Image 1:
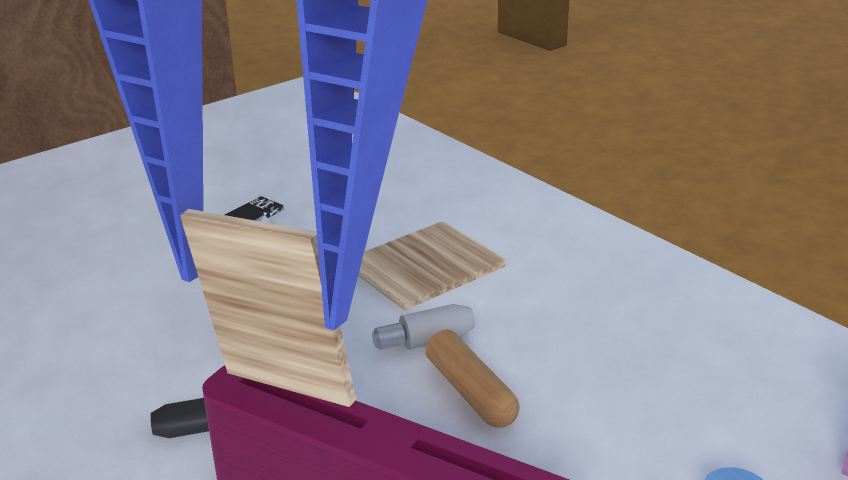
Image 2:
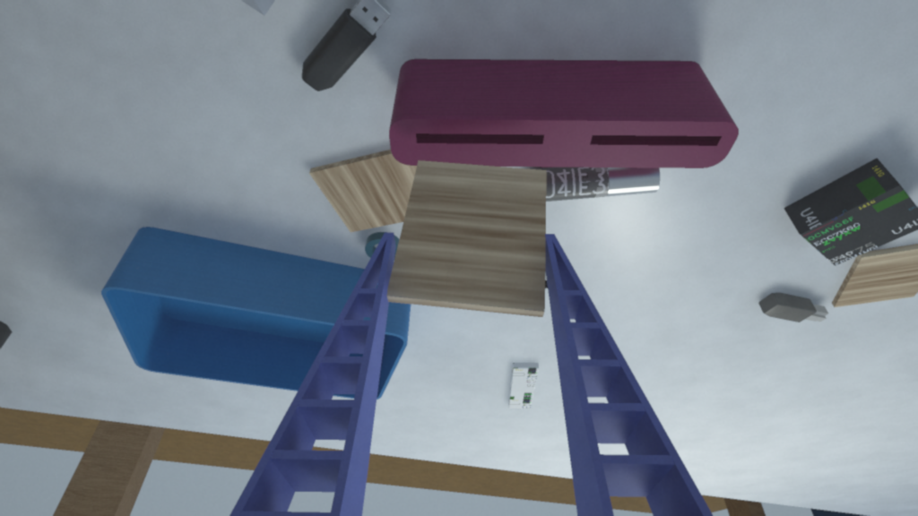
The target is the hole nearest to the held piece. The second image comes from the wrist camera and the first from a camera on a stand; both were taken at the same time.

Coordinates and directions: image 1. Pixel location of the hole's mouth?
[302, 400]
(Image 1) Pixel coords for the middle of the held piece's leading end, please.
[290, 386]
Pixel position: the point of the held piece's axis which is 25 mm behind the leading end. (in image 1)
[273, 324]
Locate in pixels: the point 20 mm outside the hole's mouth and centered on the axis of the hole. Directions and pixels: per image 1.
[297, 353]
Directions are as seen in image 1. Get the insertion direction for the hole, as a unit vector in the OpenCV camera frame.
[0.02, 0.86, 0.50]
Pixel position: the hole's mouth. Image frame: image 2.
[479, 139]
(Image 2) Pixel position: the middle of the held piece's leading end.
[481, 168]
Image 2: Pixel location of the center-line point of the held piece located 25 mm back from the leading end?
[475, 216]
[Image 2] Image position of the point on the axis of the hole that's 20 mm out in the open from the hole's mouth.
[480, 171]
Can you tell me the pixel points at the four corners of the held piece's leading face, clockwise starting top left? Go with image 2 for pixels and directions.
[418, 160], [546, 170], [544, 177], [419, 167]
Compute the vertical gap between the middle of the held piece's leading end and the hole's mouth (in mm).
10.8
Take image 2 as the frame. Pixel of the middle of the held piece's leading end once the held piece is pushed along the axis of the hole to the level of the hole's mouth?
[481, 151]
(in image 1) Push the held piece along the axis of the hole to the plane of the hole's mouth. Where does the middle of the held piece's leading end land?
[292, 411]
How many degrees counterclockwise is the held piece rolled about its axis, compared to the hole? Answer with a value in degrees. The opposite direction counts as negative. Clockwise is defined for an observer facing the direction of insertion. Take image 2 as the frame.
0.2
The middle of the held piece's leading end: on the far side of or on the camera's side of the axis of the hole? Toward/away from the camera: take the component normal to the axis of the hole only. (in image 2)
far side
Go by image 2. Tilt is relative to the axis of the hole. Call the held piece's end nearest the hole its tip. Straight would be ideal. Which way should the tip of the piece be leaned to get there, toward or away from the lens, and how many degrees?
Away from the lens, 3.5°
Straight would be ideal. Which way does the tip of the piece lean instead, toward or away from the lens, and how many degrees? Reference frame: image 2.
Toward the lens, 3.5°
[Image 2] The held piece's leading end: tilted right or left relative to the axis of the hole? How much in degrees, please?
6.2° right
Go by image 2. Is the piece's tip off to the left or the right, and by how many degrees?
The right, 6.2°
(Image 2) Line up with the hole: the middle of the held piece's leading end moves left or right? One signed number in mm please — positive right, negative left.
-0.4
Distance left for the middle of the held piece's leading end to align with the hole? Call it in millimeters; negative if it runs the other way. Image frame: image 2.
0.4
